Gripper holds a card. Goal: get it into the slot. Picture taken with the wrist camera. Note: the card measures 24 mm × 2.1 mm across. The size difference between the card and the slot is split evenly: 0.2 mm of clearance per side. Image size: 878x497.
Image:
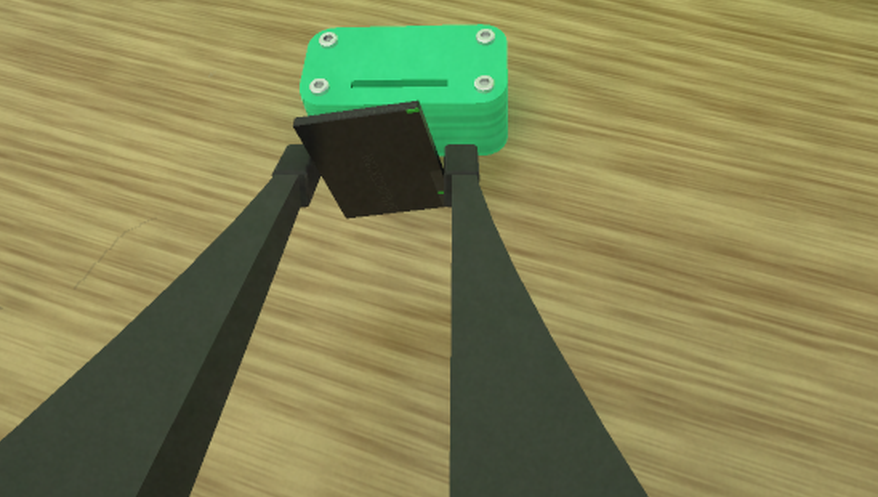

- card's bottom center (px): (399, 208)
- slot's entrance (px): (399, 83)
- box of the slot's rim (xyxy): [350, 78, 447, 87]
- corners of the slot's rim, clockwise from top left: (351, 80), (447, 78), (447, 86), (350, 87)
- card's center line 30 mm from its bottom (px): (358, 119)
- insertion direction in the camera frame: [0.07, 0.59, 0.81]
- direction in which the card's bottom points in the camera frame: [0.20, 0.59, 0.78]
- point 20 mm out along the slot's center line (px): (388, 23)
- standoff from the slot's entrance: 3.3 mm
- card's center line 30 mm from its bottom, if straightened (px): (379, 119)
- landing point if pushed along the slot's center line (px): (401, 217)
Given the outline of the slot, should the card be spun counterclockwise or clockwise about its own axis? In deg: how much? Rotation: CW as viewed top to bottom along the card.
clockwise, 2°
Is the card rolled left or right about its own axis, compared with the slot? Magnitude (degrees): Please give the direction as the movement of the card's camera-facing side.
right, 2°
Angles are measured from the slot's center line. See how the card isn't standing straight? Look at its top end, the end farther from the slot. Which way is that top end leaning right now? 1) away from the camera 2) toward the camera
1
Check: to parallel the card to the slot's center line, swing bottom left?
yes
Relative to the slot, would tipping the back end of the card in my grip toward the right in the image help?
Yes
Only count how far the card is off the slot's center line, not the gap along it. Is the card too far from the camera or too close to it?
Too close to the camera, by 39.5 mm.
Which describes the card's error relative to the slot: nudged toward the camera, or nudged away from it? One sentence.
It's nudged toward the camera.
